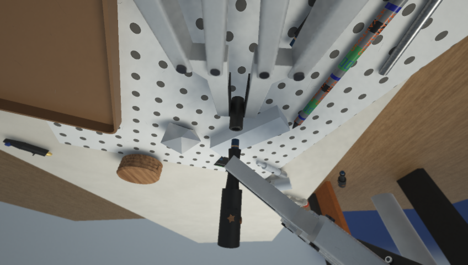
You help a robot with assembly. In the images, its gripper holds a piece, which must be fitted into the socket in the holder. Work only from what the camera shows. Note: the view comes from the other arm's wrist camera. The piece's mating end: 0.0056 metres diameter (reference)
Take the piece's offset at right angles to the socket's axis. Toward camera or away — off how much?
5.5 mm away from the camera.
